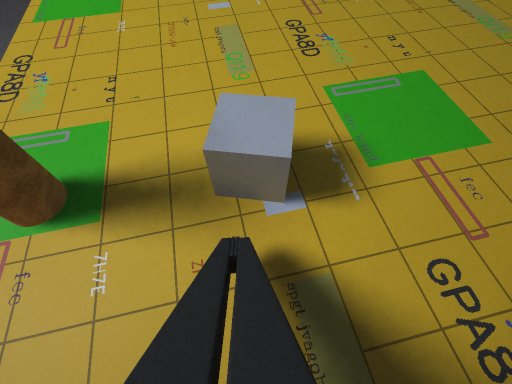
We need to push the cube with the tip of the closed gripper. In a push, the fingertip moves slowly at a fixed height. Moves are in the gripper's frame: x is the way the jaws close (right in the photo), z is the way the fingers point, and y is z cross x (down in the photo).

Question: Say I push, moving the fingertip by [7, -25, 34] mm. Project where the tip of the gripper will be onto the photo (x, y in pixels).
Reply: [250, 173]

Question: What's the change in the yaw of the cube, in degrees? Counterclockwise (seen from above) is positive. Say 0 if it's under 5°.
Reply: 0
